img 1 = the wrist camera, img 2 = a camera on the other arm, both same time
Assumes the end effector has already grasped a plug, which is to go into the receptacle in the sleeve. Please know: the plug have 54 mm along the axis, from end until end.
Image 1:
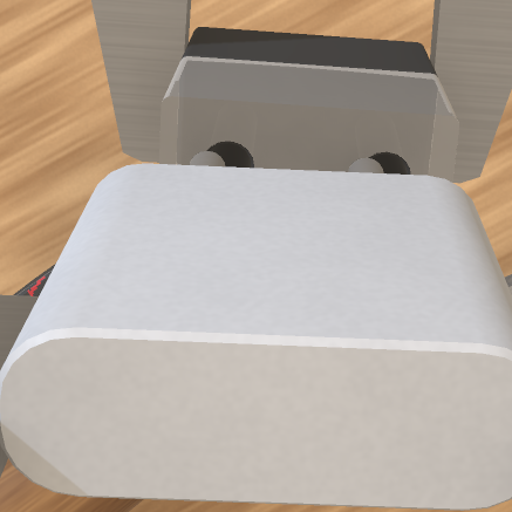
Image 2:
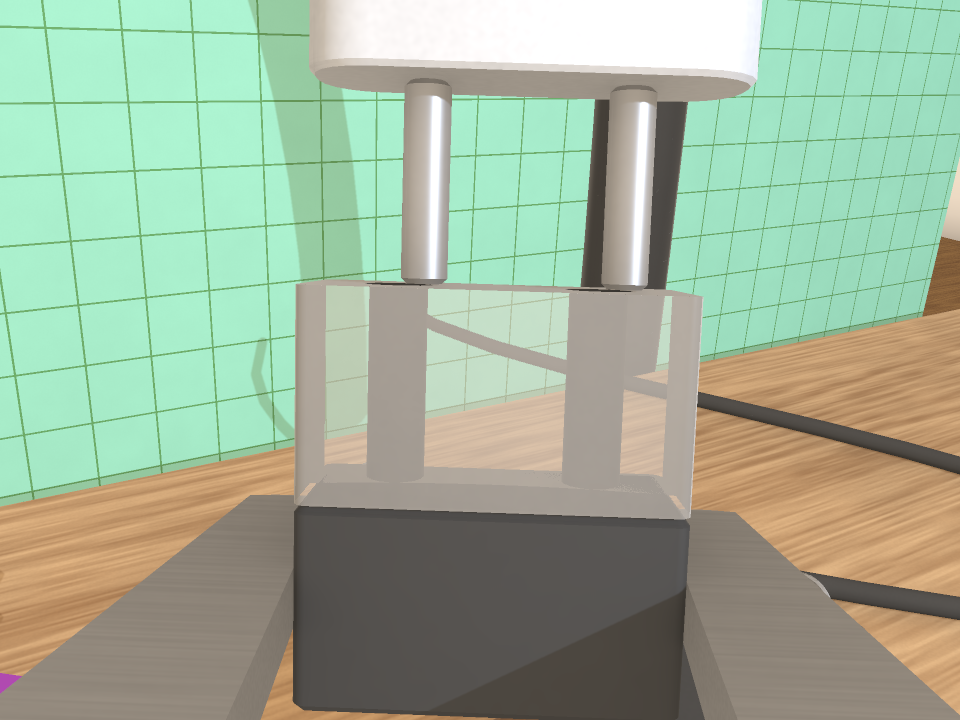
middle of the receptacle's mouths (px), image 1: (306, 171)
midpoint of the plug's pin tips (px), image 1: (286, 170)
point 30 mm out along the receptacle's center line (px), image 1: (307, 281)
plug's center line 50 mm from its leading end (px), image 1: (276, 396)
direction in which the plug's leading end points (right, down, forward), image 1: [-0.01, -0.30, 0.95]
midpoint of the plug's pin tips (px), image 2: (524, 286)
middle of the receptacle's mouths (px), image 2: (498, 287)
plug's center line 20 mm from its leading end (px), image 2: (531, 69)
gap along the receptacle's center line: 0 mm
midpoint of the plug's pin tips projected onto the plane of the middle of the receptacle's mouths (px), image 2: (524, 288)
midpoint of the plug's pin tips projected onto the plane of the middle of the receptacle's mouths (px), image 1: (286, 169)
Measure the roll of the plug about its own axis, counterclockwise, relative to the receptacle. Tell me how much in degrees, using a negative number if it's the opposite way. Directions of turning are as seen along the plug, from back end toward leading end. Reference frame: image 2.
2
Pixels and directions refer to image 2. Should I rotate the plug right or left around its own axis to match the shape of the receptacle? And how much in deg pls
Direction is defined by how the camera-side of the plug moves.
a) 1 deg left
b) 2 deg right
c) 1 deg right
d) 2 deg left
d
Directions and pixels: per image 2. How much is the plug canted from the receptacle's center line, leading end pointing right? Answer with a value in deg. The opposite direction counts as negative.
0
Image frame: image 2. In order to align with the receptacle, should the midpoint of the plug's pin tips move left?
yes
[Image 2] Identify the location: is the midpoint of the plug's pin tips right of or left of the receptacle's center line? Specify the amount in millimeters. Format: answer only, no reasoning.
right, 2 mm
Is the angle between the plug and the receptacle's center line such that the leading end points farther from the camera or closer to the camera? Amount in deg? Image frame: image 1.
0 deg
